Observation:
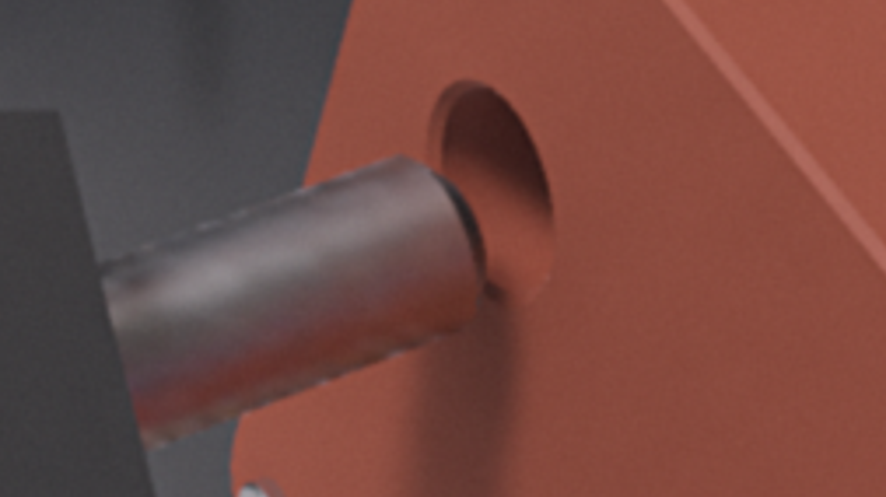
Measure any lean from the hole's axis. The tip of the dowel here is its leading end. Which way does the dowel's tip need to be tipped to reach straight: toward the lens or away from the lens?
Away from the lens, by 3.8°.
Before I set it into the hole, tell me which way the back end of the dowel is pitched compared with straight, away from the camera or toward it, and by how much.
Away from the camera by 3.8°
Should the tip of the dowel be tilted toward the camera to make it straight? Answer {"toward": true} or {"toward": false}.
{"toward": false}
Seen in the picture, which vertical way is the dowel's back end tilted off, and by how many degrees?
Down, 5.4°
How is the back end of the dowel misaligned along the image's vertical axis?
Tilted down
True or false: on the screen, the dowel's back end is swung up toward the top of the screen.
False
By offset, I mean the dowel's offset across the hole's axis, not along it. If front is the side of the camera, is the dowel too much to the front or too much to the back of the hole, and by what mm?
Too much to the back, 1.3 mm.
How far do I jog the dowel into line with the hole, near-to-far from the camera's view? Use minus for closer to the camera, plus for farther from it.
-1.3 mm
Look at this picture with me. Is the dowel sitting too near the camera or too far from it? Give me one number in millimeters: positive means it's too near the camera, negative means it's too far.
-1.3 mm
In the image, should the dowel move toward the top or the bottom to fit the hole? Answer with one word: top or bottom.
top
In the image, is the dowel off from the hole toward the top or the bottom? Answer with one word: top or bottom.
bottom
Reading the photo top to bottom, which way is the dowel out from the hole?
Toward the bottom
